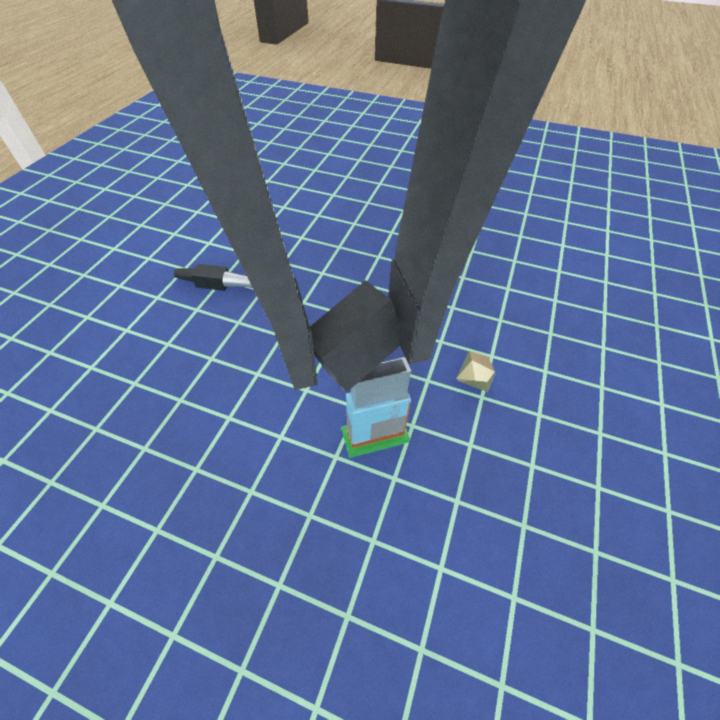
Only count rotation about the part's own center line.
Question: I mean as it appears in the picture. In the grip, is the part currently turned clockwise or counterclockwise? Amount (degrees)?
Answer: counterclockwise, 22 deg
